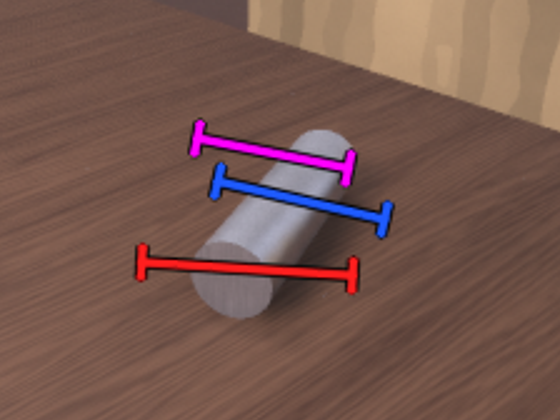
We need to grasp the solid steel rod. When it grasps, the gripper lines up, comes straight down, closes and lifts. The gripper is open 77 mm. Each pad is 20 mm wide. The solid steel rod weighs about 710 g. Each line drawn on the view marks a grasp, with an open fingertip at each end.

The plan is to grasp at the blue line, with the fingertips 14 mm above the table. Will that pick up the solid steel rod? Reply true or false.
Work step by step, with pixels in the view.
Open fingertips: [217, 181] and [384, 219]
Way in: clear.
The fingers overlap it by 18 mm from their tips.
Width at the pads: 32 mm
Once gripped, the pads press on it head-on.
Weight: about 710 g
Center of mass: [282, 214], 19 mm horizontally from the middle of where it's gripped
The pads can hold that.
Answer: true
